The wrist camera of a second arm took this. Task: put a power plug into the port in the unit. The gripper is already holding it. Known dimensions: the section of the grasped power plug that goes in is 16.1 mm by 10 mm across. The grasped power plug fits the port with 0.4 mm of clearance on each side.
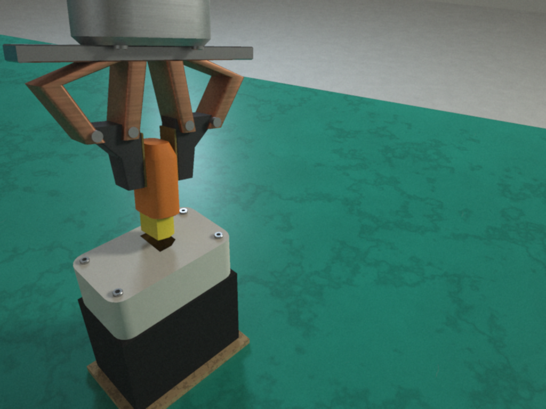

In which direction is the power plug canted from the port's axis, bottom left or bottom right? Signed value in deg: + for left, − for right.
4
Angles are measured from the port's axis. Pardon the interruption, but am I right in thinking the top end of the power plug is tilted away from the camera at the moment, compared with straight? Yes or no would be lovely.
Yes
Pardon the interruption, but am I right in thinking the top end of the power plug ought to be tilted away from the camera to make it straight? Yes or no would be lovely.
No
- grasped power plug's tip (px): (159, 233)
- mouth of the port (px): (159, 238)
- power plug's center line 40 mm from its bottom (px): (153, 150)
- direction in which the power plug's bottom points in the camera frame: [-0.01, 0.95, 0.33]
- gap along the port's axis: 4.1 mm
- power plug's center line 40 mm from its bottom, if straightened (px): (148, 159)
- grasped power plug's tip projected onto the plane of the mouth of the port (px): (160, 239)
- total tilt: 16°
